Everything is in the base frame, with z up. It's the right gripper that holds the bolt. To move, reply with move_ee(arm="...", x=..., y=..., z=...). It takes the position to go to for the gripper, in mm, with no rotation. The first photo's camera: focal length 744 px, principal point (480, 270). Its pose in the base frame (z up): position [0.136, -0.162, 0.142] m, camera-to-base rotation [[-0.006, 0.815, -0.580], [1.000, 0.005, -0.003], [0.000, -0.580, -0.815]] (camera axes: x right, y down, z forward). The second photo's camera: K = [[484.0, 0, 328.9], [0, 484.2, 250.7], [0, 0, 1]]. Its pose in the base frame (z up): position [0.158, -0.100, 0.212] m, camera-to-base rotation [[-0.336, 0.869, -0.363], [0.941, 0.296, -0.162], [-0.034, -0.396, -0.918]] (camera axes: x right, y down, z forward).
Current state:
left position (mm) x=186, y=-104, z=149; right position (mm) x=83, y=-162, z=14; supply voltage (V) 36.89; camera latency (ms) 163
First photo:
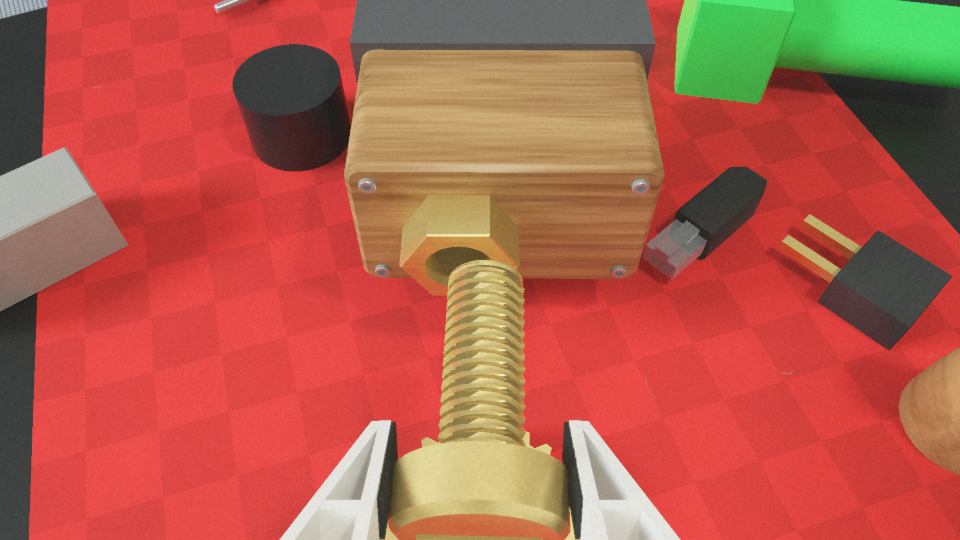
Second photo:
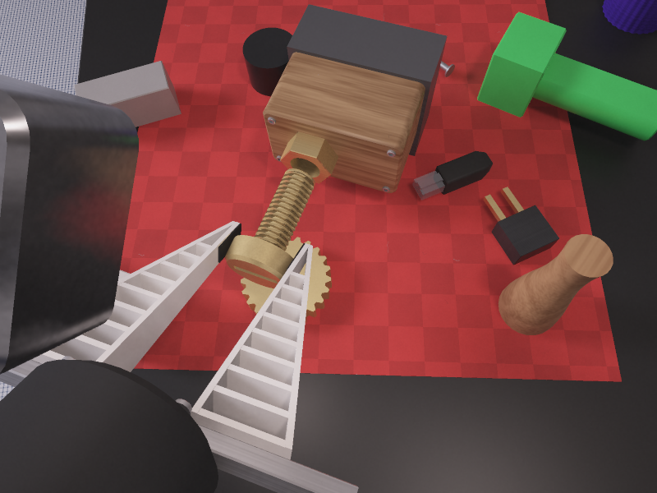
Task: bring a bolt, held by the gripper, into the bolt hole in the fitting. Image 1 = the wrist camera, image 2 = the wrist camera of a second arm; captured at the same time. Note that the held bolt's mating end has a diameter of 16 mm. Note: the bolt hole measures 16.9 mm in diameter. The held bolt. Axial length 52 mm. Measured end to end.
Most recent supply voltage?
36.89 V
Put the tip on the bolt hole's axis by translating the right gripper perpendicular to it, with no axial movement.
move_ee(arm="right", x=83, y=-168, z=-7)
